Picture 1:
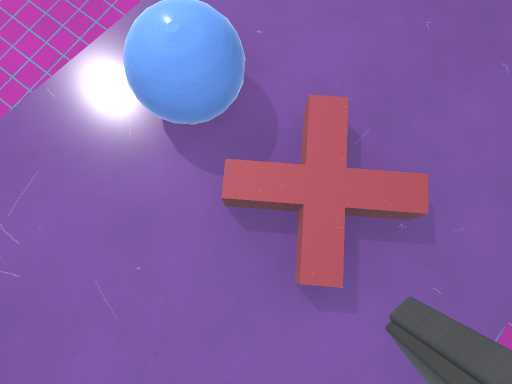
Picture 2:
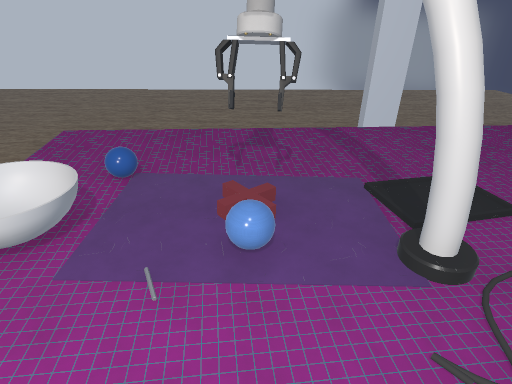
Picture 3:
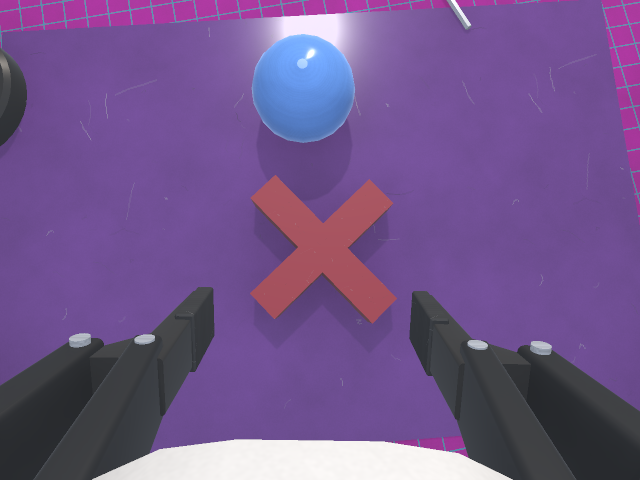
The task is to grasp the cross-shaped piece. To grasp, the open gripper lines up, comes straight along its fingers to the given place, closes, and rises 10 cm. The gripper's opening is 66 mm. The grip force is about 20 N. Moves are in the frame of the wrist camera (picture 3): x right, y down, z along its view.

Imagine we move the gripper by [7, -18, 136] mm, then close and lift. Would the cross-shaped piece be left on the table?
No.

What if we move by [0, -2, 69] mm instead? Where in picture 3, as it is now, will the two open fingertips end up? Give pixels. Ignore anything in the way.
[247, 285] and [382, 287]

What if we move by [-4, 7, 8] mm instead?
[206, 327] and [393, 330]

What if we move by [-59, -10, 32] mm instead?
[87, 275] and [250, 278]

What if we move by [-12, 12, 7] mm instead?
[183, 341] and [370, 344]

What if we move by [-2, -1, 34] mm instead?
[228, 297] and [388, 300]

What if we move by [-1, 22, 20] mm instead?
[223, 362] and [396, 365]
